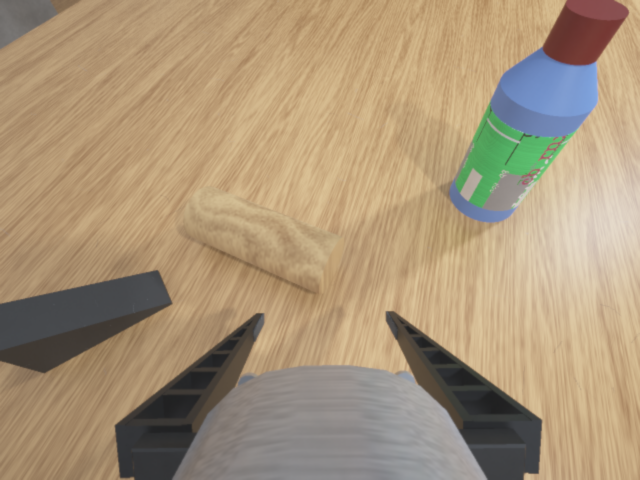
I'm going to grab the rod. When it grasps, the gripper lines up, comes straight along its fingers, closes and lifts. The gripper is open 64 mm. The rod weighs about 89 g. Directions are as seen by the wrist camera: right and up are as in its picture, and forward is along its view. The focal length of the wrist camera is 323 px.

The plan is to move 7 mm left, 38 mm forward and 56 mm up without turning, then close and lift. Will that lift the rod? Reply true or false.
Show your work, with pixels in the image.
Open fingertips: (264, 217) and (363, 215)
Their height above the table: 48 mm
Way in: clear.
Between the pads: nothing. They close 6 mm short of it.
Answer: false

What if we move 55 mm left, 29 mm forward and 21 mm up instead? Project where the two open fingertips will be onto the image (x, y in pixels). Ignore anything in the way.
(184, 272) and (286, 270)

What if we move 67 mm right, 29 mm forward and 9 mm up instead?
(381, 291) and (484, 289)

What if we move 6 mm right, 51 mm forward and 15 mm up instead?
(285, 278) and (378, 277)

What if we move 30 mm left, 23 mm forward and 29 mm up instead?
(221, 260) and (328, 258)

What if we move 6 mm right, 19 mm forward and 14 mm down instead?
(279, 333) and (388, 331)

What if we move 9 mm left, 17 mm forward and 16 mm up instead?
(254, 283) and (364, 281)

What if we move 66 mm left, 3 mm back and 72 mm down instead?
(137, 456) and (259, 455)
